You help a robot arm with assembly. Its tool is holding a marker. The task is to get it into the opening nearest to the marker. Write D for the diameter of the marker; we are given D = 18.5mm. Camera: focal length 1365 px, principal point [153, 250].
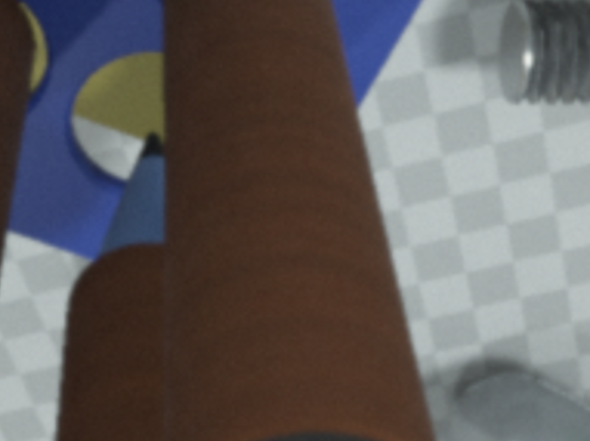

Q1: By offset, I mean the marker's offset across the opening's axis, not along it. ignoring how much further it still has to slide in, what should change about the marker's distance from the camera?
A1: make it closer
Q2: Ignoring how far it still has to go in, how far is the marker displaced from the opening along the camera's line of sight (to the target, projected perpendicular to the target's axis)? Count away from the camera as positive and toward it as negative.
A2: +1 mm
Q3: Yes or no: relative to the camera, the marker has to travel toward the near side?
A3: Yes
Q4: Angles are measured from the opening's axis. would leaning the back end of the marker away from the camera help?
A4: yes
